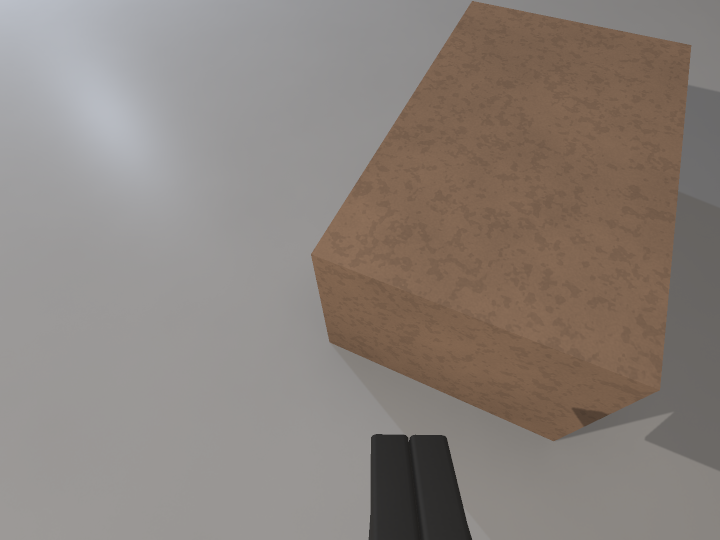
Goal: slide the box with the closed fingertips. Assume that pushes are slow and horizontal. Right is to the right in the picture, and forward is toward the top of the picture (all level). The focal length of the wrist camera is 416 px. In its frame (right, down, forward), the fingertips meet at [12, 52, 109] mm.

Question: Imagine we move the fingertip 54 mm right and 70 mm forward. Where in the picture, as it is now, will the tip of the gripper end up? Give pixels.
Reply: [548, 247]

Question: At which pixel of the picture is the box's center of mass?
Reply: [508, 195]

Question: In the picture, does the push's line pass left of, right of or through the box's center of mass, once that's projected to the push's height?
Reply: Right of it

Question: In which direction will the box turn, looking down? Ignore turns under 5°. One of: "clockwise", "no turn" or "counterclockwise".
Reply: counterclockwise

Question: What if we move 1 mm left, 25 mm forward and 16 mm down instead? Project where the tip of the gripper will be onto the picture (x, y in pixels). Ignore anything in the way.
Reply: [395, 387]

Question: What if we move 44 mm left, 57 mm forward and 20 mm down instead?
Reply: [278, 308]
